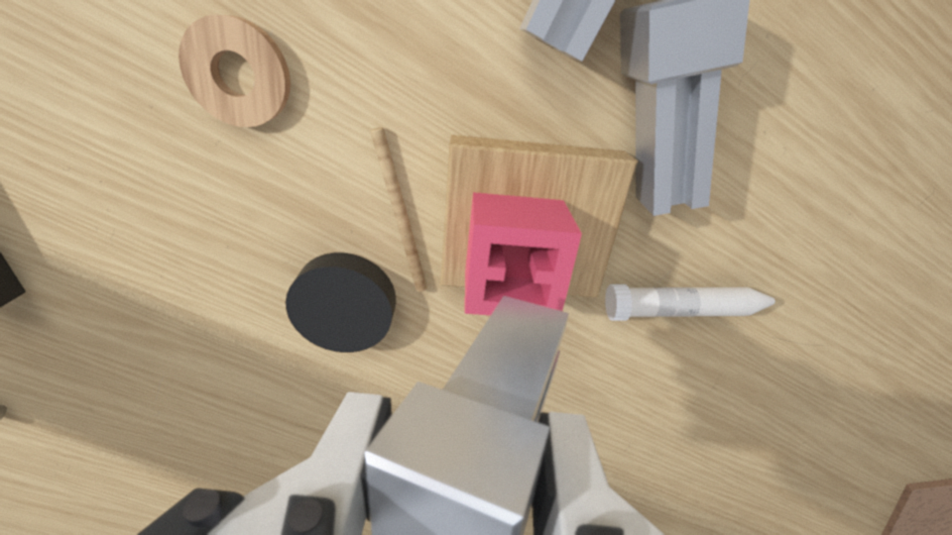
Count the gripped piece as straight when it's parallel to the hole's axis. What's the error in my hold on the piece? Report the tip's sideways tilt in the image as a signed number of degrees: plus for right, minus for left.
20.3°

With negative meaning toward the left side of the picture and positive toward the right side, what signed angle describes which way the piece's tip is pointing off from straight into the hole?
+20.3°

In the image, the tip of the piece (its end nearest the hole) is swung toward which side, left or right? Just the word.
right

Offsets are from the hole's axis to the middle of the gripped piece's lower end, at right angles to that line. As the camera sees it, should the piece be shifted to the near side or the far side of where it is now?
the near side

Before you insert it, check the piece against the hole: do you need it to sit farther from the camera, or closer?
Closer

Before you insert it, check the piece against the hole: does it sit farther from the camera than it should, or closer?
Farther

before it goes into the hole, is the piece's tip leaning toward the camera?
no

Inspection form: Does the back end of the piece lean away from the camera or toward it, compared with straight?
The back end leans 8.6° toward the camera.
